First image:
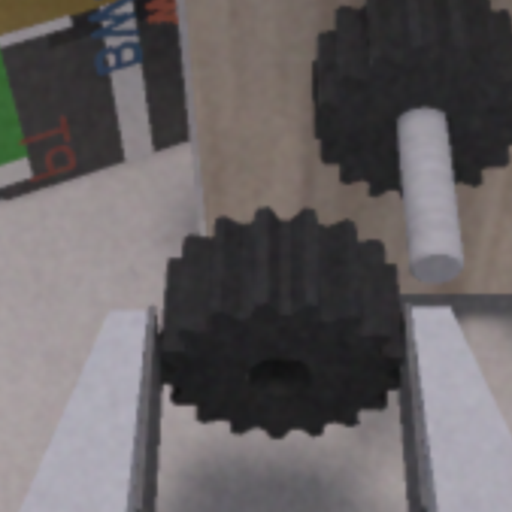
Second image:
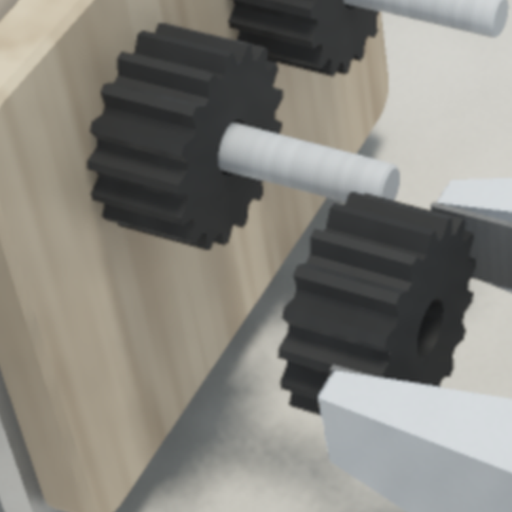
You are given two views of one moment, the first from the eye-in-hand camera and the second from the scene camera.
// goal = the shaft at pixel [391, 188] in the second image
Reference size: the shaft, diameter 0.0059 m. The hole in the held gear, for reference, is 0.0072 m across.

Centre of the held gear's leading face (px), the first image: [281, 284]
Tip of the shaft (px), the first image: [436, 268]
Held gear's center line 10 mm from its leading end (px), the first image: [281, 358]
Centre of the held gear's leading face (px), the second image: [332, 300]
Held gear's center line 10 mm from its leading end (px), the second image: [410, 323]
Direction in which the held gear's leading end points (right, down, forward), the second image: [-0.94, -0.24, 0.26]
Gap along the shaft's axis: 0 mm
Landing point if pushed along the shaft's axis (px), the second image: [330, 300]
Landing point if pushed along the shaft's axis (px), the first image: [281, 282]
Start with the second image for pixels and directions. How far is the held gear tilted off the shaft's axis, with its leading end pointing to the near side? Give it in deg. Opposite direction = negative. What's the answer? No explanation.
0
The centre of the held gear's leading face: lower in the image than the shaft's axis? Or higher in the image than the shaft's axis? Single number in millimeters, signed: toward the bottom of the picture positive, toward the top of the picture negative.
15
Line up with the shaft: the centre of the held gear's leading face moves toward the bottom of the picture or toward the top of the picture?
Up
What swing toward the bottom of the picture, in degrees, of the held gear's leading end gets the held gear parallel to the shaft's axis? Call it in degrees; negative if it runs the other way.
0
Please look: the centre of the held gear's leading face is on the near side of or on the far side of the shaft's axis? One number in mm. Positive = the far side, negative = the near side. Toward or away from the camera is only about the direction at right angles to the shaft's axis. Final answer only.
-9
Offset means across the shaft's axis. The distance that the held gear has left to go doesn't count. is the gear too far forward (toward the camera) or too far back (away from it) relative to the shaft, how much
too far forward, 9 mm
